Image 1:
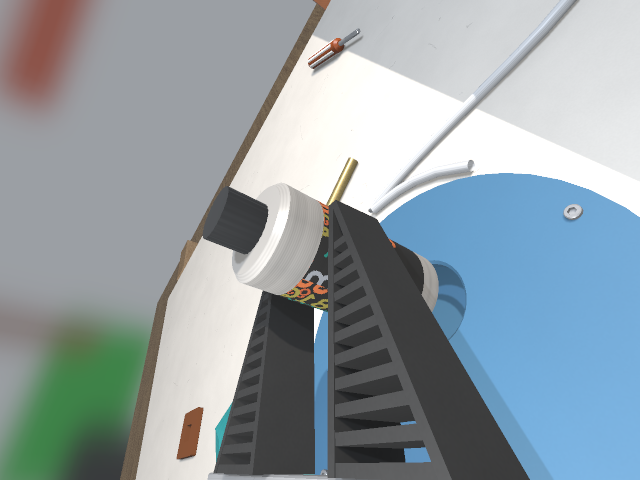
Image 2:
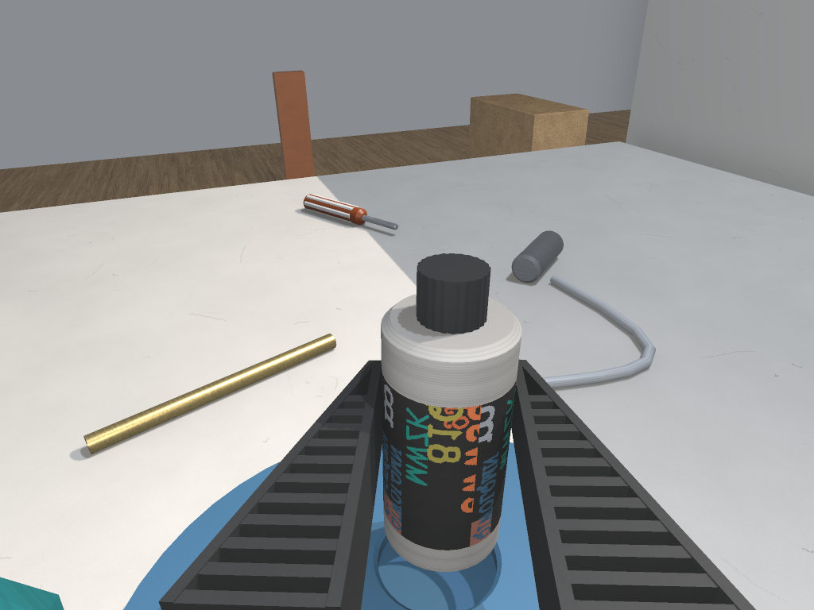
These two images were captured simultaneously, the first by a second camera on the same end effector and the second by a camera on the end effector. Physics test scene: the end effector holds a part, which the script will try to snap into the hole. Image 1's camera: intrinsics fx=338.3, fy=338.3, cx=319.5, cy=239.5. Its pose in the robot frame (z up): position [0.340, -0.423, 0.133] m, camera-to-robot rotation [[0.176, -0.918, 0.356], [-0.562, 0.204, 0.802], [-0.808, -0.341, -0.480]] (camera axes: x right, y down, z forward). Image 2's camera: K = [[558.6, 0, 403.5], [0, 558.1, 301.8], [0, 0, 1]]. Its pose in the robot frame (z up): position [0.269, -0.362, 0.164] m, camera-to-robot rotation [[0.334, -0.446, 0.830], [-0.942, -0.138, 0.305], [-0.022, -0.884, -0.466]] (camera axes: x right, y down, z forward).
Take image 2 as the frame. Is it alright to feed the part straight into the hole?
No. Move the part 1.0 mm left. Then push it straight in.
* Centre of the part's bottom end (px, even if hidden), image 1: [406, 294]
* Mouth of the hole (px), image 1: [425, 303]
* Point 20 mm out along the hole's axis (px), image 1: [390, 290]
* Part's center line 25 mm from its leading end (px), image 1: [358, 274]
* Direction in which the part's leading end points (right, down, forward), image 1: [0.79, 0.37, 0.49]
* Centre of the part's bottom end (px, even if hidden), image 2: [440, 526]
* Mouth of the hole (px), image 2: [437, 555]
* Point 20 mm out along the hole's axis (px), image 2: [437, 505]
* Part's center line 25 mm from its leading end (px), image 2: [444, 457]
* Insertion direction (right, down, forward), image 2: [0.02, 0.88, 0.47]
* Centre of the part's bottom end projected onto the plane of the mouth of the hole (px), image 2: [440, 556]
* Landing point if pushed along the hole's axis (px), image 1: [427, 302]

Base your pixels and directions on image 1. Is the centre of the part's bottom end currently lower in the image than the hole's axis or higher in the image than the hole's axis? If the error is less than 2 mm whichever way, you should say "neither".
neither
